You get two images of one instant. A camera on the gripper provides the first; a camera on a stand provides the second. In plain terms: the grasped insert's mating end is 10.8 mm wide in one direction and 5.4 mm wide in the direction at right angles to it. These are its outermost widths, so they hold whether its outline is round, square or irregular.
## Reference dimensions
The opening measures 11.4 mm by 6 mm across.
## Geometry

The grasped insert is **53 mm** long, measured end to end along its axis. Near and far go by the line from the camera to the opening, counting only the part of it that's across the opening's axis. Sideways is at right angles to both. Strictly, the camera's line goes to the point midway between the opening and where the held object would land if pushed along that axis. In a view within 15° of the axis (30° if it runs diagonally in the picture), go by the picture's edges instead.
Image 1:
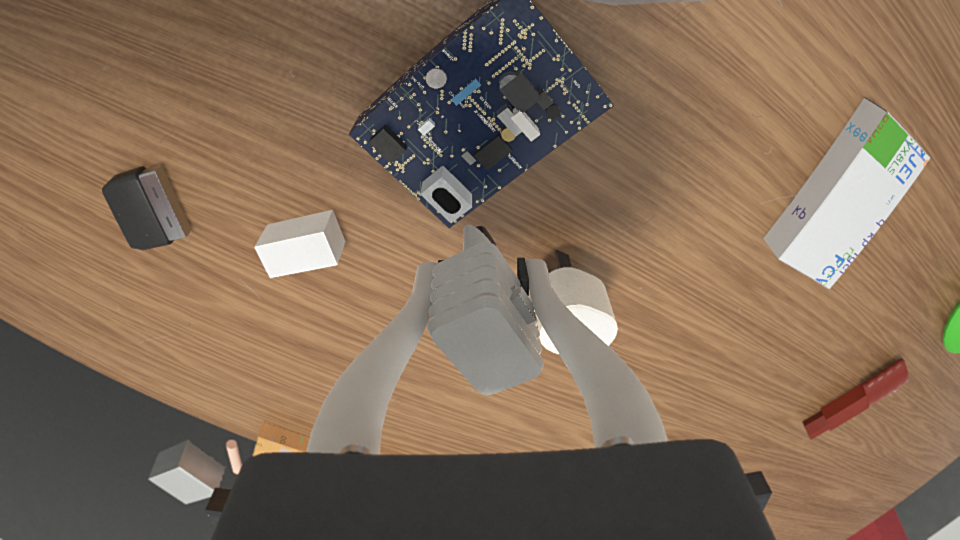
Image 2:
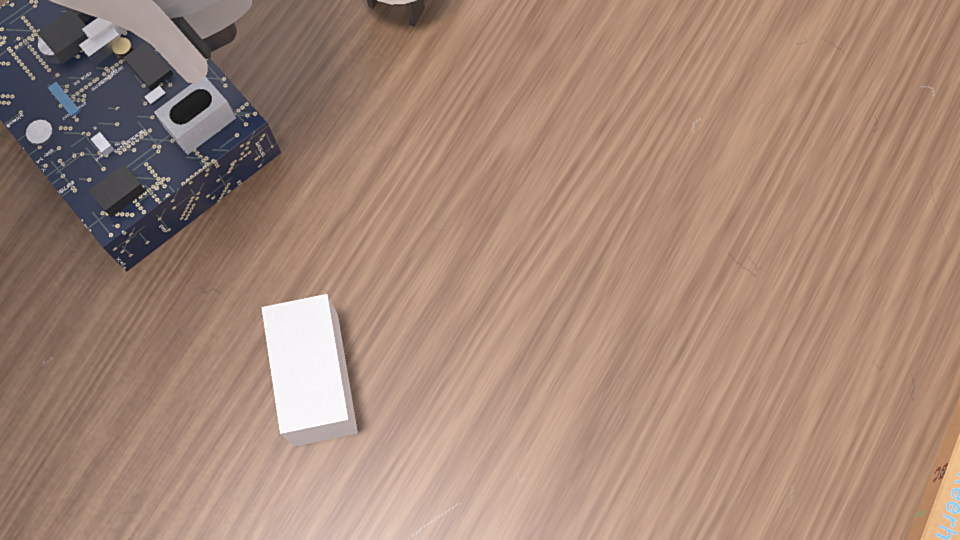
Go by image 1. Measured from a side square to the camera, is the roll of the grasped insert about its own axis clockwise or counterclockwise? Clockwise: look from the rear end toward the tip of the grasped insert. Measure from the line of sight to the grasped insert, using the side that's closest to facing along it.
Counterclockwise

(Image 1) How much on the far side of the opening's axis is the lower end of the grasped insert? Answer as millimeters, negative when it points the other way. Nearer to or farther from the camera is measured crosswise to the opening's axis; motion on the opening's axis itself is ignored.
8

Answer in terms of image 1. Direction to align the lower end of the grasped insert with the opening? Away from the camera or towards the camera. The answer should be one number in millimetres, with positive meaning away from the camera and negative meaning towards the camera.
-8

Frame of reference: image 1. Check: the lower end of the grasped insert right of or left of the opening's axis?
Right

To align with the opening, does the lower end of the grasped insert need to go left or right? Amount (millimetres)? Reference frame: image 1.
12 mm left

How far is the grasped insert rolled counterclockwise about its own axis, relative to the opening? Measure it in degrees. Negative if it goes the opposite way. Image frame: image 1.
-11

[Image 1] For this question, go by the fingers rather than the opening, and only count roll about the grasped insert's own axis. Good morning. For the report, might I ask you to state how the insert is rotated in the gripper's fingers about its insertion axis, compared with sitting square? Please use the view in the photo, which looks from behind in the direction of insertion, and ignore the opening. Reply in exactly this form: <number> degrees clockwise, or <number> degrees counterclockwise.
28 degrees counterclockwise

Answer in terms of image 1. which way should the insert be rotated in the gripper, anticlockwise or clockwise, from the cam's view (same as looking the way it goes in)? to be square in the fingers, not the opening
clockwise
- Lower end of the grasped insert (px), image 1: [483, 237]
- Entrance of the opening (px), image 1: [446, 200]
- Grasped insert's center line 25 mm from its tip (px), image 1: [485, 285]
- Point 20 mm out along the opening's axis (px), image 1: [443, 233]
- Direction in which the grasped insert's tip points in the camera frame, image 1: [-0.02, -0.59, 0.81]
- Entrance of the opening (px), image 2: [190, 106]
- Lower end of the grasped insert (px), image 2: [216, 39]
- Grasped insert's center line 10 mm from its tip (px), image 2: [205, 17]
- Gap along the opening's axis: 10 mm
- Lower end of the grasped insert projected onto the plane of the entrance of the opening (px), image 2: [227, 61]
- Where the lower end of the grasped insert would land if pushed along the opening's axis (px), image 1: [482, 221]
